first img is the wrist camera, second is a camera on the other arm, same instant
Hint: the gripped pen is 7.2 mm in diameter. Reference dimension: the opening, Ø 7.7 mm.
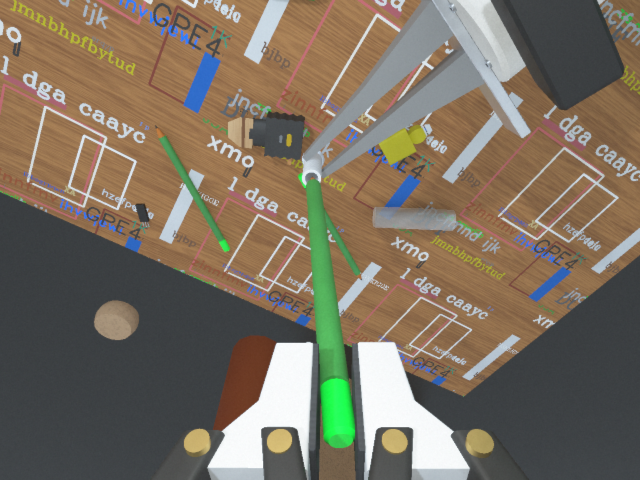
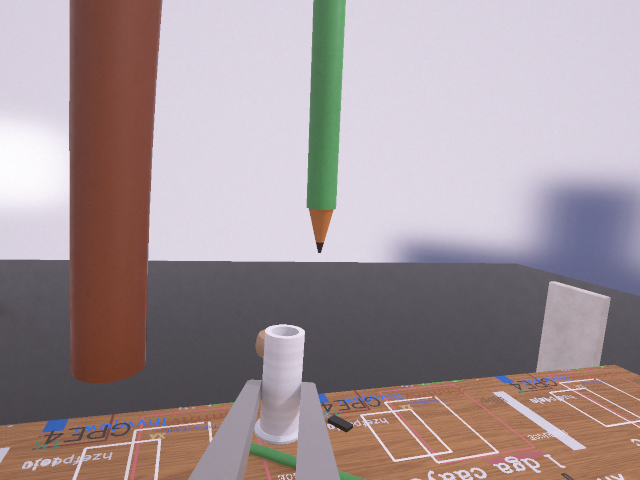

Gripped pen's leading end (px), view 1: (312, 177)
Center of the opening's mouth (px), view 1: (311, 178)
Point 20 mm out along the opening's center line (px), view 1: (310, 194)
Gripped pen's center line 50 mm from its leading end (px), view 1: (317, 225)
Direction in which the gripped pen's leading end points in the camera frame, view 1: [-0.06, -0.52, 0.85]
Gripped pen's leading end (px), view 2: (319, 252)
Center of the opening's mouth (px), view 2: (285, 331)
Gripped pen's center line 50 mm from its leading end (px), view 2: (328, 35)
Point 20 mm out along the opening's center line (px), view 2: (289, 259)
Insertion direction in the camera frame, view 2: [-0.07, 0.99, 0.12]
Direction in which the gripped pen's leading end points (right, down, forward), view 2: [-0.04, 0.98, 0.20]
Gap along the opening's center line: 24 mm
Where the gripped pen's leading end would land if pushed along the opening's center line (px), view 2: (312, 345)
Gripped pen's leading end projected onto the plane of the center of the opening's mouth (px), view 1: (314, 159)
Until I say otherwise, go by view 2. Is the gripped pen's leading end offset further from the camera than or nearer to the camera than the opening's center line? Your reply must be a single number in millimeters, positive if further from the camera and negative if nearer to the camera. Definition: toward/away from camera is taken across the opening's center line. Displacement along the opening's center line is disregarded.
-9
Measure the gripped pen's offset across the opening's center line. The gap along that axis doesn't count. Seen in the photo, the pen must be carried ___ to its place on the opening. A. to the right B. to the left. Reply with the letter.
B
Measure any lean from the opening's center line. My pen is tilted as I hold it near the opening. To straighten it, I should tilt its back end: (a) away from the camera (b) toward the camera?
a
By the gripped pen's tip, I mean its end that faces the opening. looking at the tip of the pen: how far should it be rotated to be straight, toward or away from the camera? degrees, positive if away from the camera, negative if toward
-4.3°
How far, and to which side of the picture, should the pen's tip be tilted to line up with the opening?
1.9° to the left
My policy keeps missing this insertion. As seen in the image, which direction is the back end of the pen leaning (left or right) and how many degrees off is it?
Left, 1.9 degrees
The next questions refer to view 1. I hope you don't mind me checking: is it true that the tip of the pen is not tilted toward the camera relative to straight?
Yes
